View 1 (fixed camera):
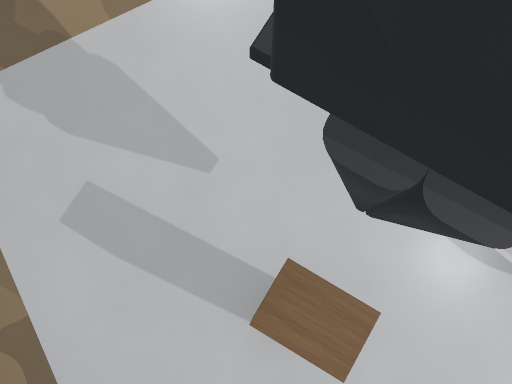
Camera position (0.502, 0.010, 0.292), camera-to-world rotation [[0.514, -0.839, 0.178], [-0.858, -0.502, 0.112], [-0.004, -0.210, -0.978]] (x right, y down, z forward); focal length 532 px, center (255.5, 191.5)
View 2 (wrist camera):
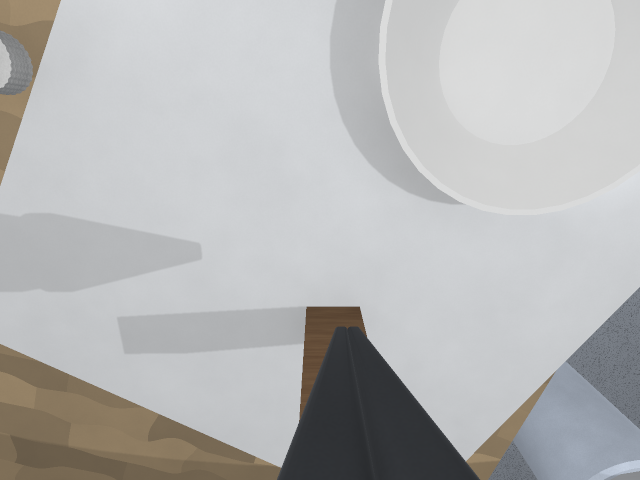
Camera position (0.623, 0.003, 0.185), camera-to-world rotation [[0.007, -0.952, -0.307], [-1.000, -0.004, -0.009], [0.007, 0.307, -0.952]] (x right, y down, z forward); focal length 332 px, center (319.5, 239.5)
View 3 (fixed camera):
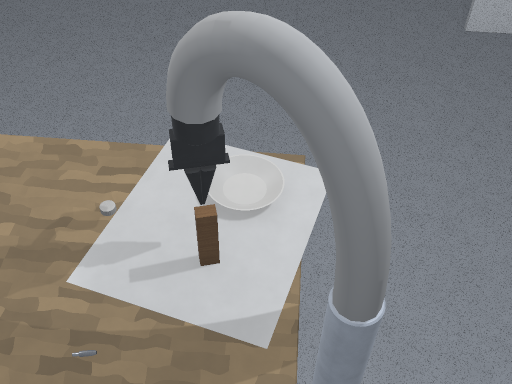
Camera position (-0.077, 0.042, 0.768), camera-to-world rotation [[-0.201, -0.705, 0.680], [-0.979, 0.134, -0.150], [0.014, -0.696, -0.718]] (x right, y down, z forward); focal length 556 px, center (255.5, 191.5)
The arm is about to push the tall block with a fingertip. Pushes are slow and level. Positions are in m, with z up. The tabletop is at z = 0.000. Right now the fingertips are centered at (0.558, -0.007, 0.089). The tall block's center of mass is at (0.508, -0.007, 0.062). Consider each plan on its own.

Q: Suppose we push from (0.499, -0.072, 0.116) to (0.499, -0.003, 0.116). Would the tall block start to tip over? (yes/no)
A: yes

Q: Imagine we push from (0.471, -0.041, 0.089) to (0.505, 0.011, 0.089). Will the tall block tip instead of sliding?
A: Yes.

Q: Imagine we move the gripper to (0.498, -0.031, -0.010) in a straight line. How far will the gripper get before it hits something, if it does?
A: About 0.042 m

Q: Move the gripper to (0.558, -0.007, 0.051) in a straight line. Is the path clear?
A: Yes.

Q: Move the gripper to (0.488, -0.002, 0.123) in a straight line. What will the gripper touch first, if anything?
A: The tall block

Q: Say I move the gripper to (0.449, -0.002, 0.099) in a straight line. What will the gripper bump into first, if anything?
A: The tall block
